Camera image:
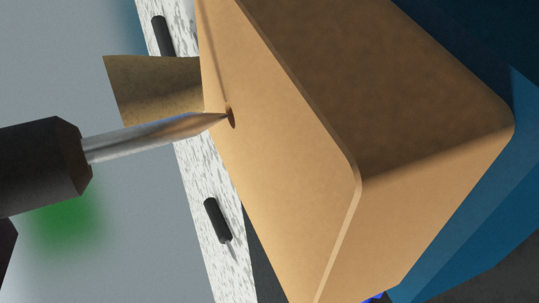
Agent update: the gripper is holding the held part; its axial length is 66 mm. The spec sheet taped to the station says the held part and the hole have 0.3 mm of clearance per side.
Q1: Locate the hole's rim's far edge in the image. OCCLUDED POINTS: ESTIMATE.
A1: (226, 115)
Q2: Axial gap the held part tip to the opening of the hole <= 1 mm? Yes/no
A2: Yes
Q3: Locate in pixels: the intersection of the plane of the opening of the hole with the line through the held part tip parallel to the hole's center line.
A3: (228, 114)
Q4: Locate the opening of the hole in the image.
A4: (229, 114)
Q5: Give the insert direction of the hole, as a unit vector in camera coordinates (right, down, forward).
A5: [0.91, -0.29, 0.30]
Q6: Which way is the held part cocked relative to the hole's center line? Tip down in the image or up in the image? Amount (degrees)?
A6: 1 deg down
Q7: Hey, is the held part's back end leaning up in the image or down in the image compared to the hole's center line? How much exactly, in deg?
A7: 1 deg up
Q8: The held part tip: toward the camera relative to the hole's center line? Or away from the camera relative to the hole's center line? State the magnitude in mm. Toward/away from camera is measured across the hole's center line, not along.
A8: 0.6 mm away
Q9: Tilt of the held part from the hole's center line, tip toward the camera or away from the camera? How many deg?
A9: 1 deg away
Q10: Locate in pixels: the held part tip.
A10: (227, 115)
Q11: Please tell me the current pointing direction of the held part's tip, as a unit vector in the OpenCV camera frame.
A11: [0.91, -0.27, 0.32]
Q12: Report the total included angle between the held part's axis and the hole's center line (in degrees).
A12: 2
